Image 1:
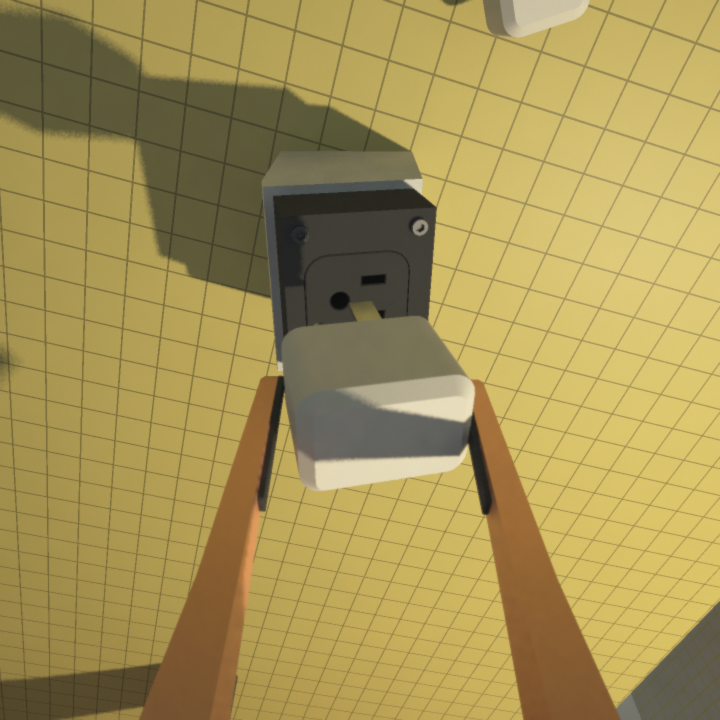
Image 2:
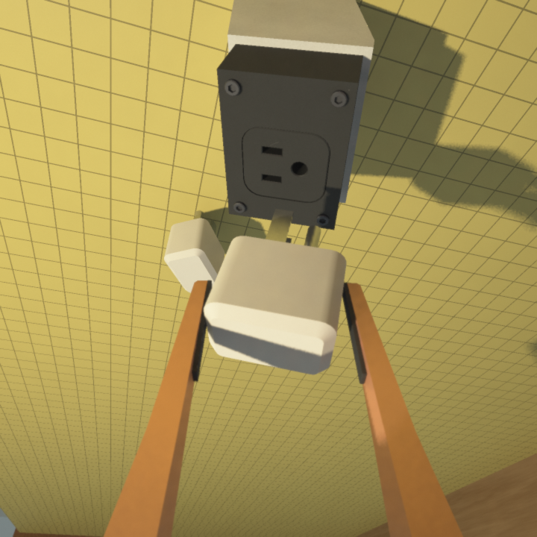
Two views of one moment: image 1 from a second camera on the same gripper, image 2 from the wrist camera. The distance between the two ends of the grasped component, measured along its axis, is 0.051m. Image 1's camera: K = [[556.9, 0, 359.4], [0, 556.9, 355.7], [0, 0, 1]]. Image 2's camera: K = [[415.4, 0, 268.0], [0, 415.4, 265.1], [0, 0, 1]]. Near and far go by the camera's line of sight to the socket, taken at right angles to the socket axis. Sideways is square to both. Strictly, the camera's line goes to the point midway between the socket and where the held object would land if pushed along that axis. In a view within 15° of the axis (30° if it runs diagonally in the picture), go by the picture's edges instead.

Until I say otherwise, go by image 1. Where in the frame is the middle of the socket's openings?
(357, 299)
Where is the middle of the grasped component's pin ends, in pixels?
(341, 326)
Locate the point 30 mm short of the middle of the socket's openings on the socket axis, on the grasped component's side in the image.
(381, 344)
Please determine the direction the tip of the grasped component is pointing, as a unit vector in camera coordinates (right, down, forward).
[-0.22, -0.50, 0.84]
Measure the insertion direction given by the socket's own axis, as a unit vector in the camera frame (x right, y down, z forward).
[-0.22, -0.50, 0.84]
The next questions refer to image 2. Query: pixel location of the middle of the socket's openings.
(284, 167)
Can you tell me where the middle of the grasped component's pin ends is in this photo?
(298, 227)
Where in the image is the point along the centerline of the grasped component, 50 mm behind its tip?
(266, 345)
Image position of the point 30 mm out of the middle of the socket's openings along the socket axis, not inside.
(267, 215)
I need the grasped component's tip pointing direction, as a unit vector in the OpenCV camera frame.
[0.22, -0.72, 0.66]
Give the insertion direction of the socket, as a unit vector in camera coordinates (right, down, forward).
[0.22, -0.72, 0.66]
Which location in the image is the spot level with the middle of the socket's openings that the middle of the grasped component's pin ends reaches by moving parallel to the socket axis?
(310, 182)
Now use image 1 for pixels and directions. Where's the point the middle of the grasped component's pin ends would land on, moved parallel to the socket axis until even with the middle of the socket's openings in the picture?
(324, 287)
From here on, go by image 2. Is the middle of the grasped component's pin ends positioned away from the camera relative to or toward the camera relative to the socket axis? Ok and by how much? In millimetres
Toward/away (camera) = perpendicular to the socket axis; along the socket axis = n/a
away, 3.2 mm
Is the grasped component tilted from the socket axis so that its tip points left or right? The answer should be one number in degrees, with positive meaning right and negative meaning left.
0
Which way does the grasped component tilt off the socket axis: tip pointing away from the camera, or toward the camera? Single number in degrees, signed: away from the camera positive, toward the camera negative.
0
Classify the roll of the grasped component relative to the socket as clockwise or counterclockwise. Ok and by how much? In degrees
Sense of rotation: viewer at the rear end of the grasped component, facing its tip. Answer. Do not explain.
0°
